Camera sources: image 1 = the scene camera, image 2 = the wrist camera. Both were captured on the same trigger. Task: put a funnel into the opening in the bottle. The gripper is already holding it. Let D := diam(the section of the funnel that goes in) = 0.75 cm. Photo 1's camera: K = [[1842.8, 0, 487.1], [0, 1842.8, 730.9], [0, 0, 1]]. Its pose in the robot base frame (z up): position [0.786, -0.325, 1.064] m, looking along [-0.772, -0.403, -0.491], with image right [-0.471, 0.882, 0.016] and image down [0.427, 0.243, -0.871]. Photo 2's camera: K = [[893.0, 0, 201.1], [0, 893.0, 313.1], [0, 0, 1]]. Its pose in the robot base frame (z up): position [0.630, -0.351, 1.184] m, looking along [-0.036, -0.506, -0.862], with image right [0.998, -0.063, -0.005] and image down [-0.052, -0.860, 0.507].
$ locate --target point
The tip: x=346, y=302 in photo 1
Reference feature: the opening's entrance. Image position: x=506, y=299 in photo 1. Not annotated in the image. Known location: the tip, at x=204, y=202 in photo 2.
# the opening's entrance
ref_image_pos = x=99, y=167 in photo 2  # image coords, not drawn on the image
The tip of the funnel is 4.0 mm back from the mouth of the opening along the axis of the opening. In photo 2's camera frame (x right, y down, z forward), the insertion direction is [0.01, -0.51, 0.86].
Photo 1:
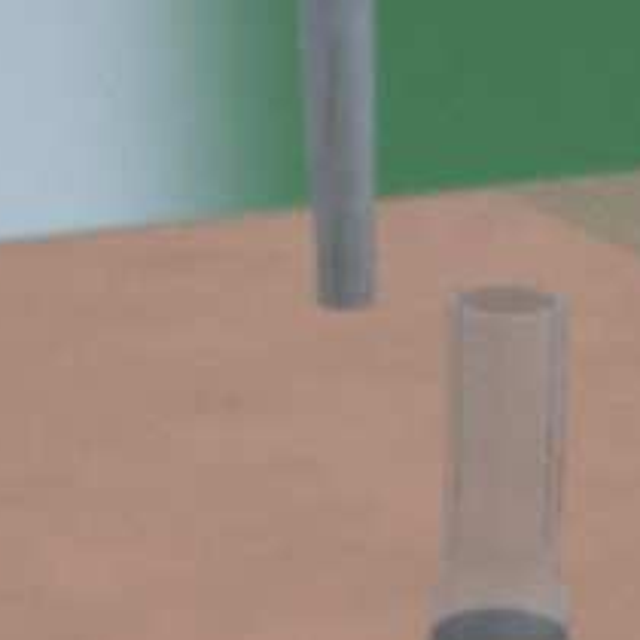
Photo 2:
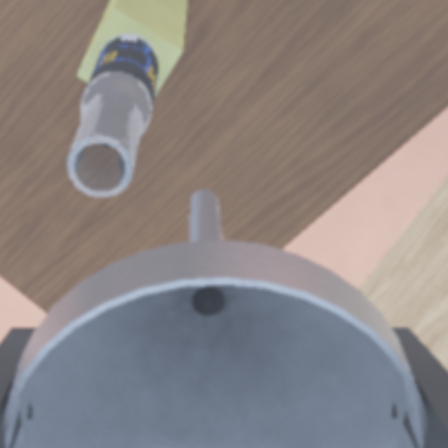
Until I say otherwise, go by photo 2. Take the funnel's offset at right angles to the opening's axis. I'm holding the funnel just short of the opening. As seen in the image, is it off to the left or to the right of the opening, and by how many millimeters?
To the right, 23.1 mm
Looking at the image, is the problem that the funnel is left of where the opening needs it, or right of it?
It's right of it.
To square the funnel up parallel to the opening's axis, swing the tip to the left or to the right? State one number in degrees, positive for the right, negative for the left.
1
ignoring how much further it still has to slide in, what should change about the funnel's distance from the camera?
make it closer
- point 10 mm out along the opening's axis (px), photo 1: x=508, y=210
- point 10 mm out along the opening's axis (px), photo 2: x=94, y=185
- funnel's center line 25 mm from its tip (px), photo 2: x=206, y=255
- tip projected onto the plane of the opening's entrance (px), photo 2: x=204, y=195
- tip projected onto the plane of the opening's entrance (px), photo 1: x=347, y=340
